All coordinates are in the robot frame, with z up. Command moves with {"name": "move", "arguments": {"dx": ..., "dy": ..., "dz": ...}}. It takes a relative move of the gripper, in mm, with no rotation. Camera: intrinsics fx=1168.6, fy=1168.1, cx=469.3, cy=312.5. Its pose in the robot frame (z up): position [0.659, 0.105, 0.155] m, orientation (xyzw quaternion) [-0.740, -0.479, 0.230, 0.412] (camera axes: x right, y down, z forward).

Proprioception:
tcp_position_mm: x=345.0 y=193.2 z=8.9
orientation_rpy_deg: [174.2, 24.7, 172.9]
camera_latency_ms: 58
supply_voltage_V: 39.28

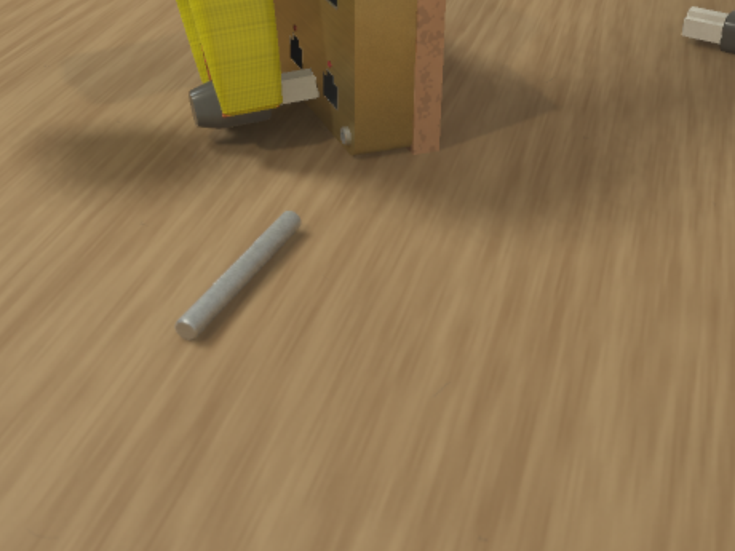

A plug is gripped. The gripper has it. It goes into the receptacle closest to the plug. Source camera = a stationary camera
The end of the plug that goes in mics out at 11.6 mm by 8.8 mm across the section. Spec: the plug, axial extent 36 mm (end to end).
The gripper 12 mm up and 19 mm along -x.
{"name": "move", "arguments": {"dx": -19.0, "dy": 0.0, "dz": 12.0}}
